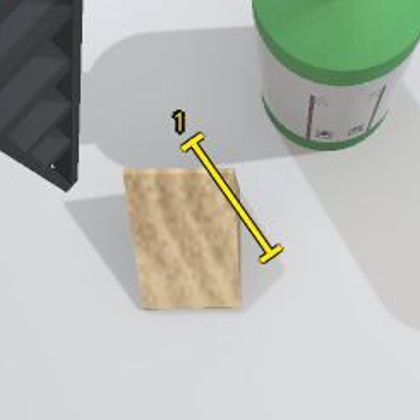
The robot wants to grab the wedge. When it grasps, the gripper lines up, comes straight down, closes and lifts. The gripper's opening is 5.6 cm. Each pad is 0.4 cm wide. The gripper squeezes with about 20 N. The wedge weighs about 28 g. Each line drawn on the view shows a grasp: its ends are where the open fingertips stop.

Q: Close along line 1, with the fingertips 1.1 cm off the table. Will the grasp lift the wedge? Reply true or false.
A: false
